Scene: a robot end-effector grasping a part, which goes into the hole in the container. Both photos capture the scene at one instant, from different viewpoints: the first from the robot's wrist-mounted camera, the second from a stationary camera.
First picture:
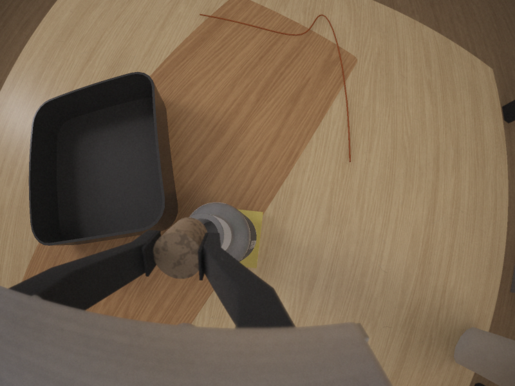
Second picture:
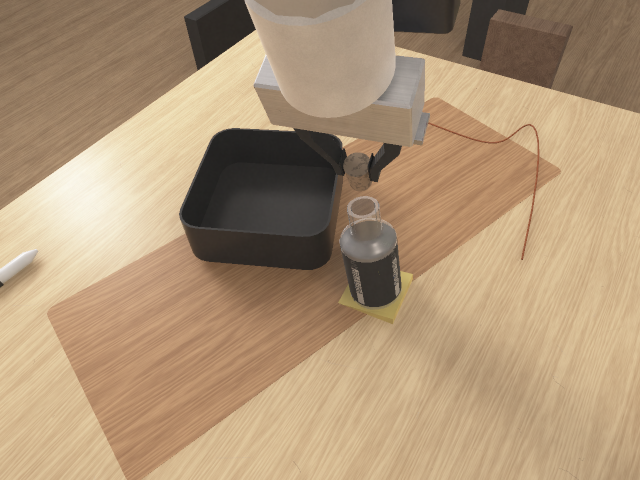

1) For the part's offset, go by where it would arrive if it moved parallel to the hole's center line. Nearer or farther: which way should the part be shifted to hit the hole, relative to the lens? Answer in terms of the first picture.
Farther

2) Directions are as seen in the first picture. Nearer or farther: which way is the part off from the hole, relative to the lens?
Nearer

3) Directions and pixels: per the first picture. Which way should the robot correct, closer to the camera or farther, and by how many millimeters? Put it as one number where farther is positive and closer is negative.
+2 mm

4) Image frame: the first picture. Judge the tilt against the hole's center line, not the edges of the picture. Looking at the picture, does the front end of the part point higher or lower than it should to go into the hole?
higher

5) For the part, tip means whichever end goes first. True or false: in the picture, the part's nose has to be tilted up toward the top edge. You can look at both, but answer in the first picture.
False

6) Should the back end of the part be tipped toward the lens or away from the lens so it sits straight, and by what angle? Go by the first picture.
Away from the lens, 7°
